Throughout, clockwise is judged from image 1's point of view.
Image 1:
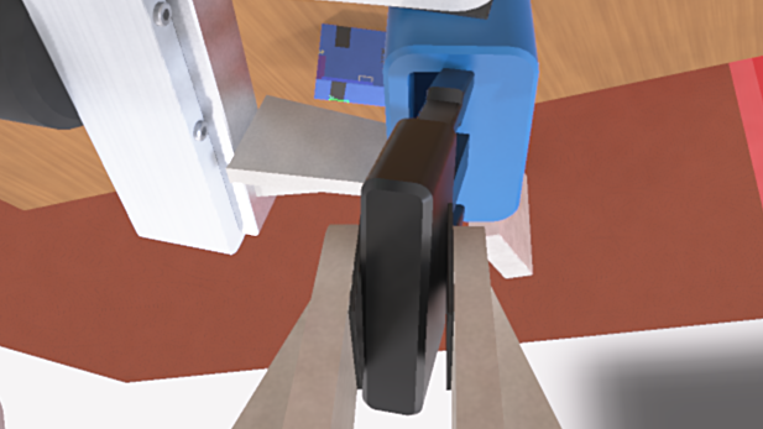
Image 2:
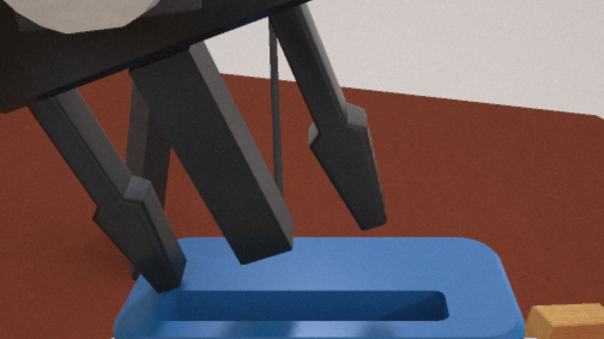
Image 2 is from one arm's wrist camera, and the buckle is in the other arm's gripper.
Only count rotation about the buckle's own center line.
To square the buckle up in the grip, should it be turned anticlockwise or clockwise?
Anticlockwise
